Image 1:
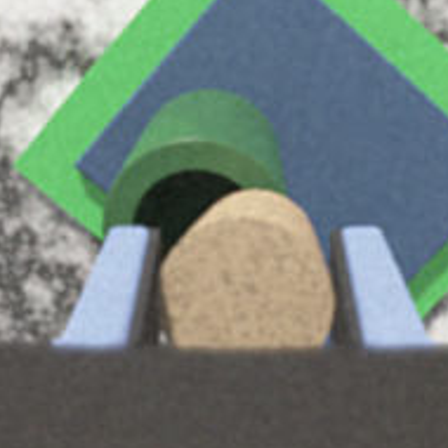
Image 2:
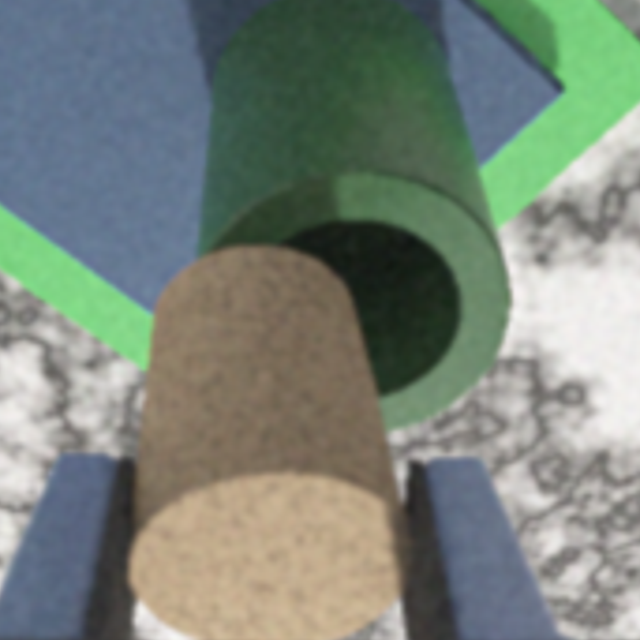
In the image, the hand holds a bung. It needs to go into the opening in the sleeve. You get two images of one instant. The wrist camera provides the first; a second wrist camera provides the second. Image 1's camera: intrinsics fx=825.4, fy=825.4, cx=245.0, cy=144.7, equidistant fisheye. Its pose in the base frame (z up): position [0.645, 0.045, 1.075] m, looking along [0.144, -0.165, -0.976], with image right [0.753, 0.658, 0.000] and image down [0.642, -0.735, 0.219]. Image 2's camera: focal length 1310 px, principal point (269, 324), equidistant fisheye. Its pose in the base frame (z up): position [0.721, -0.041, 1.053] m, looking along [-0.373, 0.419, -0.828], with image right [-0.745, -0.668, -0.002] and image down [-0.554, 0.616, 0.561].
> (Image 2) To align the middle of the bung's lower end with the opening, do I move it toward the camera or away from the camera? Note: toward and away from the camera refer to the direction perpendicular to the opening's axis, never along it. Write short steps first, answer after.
Image 2: leading end at (253, 327), opening at (353, 314)
Image 1: leading end at (256, 249), opening at (196, 232)
Let g be the gap along the axis, d the offset away from image 2's camera, and s the offset to the right in image 2
s ≈ -9.6 mm
In image 2 it looks 0.4 mm out along the axis: 0.56 g + 0.83 d + 0.06 s = 0.4
In image 1 it looks 1.0 mm out along the axis: 0.33 g - 0.92 d + 0.22 s = 1.0
Solving: g = 4.4 mm, d = -1.8 mm
Final answer: Away
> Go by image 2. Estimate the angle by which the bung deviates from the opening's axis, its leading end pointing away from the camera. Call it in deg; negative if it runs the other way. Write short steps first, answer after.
Leading end at (253, 327)
20 mm back along its center line: (265, 483)
If it were straight, that would be at (250, 464)
The difference has a component of 21.0 px away from the camera
At about 9.17 px/mm, that's 21.0 / 9.17 = 2.3 mm
Its back end leans asin(2.3 / 20) = 7° that way, so its leading end points toward the camera
Final answer: -7
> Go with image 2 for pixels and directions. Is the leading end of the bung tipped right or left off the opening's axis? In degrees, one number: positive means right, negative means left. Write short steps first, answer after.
Leading end at (253, 327)
20 mm back along its center line: (265, 483)
If it were straight, that would be at (250, 464)
The difference has a component of 14.0 px right
At about 12.09 px/mm, that's 14.0 / 12.09 = 1.2 mm
Its back end leans asin(1.2 / 20) = 3° that way, so its leading end points left
Final answer: -3
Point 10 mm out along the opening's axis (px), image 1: (192, 253)
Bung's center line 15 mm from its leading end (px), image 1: (250, 274)
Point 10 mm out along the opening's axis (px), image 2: (358, 374)
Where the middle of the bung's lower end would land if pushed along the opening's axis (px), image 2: (253, 301)
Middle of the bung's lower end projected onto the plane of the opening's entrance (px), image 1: (255, 240)
